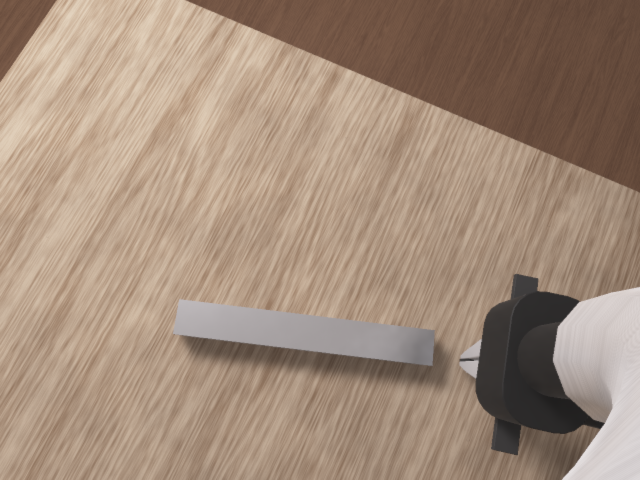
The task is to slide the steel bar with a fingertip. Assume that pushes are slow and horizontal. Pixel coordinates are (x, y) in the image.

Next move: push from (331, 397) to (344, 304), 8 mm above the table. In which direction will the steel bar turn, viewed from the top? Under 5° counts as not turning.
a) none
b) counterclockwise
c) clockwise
b
